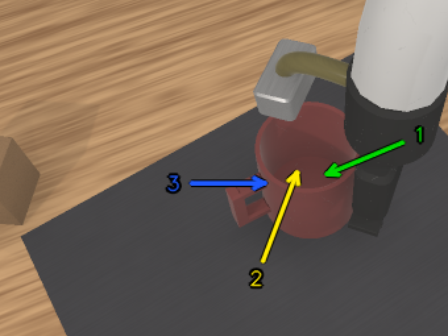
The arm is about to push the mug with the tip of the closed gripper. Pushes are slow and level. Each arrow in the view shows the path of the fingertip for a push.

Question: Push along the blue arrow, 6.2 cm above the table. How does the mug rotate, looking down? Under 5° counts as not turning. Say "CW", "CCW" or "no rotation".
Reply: CCW
